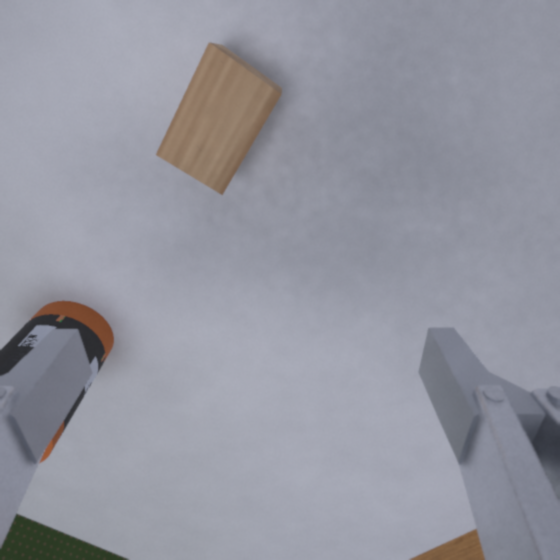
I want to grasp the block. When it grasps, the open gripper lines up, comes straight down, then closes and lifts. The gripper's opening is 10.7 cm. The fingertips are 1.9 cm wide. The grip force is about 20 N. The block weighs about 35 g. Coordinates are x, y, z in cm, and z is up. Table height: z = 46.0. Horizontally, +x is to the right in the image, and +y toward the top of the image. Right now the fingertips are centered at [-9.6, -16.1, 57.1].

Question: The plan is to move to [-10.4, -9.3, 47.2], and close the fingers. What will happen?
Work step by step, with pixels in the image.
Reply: Open fingertips: [127, 92] and [364, 89]
Their height above the table: 1.2 cm
Way in: clear.
The fingers overlap it by 2.5 cm from their tips.
Width at the pads: 4.3 cm
Once gripped, the pads press on it about 10° from head-on.
Weight: about 35 g
Center of mass: [222, 119], 1.3 cm horizontally from the middle of where it's gripped
The pads can hold that.
Answer: It's held firmly, and lifts cleanly.
